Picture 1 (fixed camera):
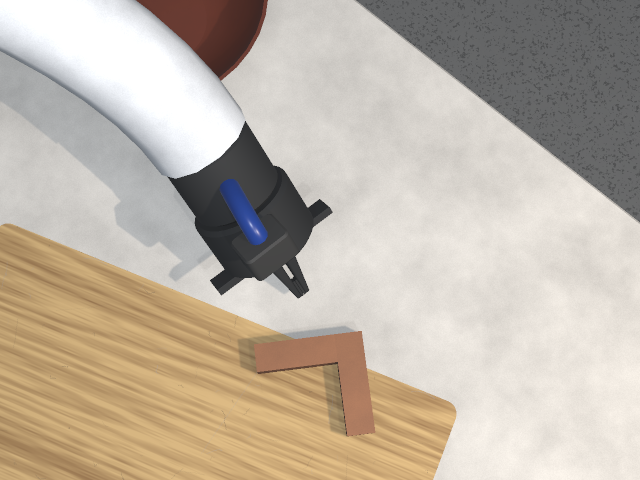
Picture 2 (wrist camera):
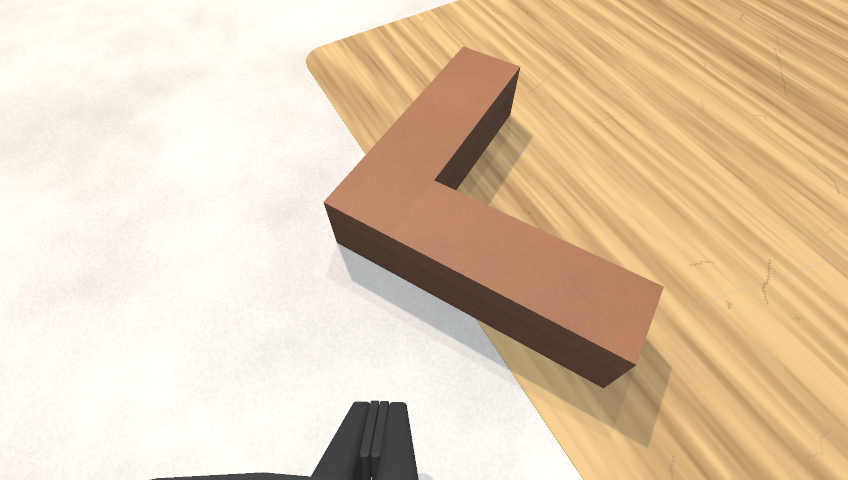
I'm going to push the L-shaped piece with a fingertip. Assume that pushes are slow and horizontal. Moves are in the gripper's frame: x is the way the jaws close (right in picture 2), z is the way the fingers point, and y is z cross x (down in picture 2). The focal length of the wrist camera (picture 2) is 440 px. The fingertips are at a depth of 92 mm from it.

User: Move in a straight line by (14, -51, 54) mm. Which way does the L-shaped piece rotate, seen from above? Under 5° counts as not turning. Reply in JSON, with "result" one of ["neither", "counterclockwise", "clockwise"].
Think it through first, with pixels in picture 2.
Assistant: The push goes from (380, 412) to (445, 149).
In picture 2, it goes mostly up.
The center of mass is at (465, 202). Projected to the push's height, it's at (466, 191).
The push's line passes left of the center of mass.
Pushing up, left of the center of mass, turns it clockwise.
Answer: {"result": "clockwise"}
